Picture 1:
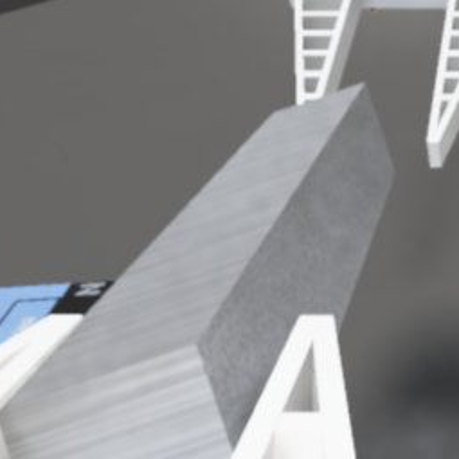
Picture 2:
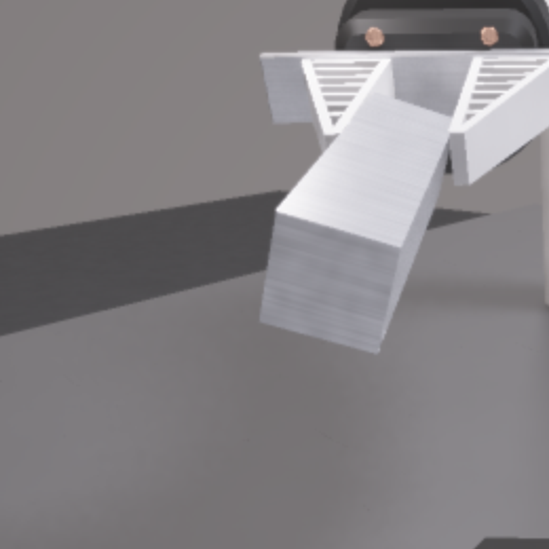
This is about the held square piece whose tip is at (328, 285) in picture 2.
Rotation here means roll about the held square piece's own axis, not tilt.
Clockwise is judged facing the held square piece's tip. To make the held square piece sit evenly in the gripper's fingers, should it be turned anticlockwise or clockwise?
Anticlockwise
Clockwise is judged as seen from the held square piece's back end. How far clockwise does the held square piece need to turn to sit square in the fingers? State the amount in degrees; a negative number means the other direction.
19
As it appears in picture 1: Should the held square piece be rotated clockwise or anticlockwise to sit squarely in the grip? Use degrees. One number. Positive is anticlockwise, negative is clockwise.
-19
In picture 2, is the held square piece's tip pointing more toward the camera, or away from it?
Toward
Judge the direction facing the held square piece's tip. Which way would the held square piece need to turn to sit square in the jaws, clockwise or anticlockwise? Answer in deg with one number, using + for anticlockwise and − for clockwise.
19
